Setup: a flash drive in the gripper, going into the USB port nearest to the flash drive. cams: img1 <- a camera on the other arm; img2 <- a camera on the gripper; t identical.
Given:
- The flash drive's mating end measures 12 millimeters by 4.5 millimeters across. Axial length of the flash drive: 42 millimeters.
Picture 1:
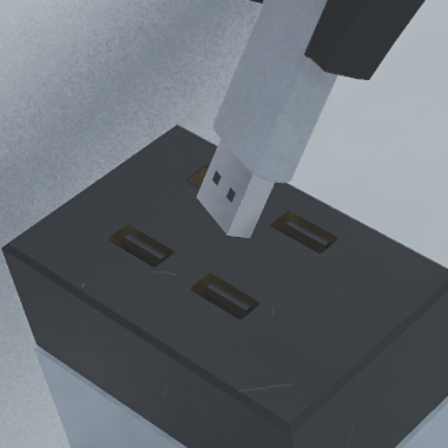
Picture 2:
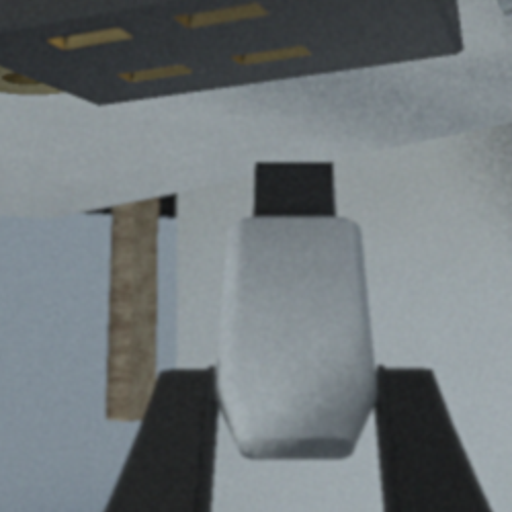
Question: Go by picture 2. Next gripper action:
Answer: Swing the flash drive's tail end 2.0 degrees to the right and 34.2 degrees away from the viewer, pivoting on its tip. Twist it 19.6 degrees anticlockwise, as seen from its tail end. Shift the flash drive 2.9 mm to the left and 1.5 mm away from the viewer. Then push it straight in.
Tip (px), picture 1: [222, 218]
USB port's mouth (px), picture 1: [224, 295]
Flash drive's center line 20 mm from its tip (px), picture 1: [269, 109]
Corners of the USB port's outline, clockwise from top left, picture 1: [188, 289], [209, 272], [261, 303], [240, 320]
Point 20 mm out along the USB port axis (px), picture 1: [205, 209]
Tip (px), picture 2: [294, 171]
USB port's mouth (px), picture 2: [271, 55]
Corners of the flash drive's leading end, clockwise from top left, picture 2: [254, 161], [333, 160], [332, 181], [255, 181]
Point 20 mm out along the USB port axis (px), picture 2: [275, 178]
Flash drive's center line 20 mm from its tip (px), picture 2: [295, 281]
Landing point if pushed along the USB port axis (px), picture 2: [288, 52]
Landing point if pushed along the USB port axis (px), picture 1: [240, 302]
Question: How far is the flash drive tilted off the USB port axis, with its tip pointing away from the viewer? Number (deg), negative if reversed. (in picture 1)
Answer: -13.7
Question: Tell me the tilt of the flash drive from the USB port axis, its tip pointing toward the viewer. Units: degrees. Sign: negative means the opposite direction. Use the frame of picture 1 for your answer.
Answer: +13.7
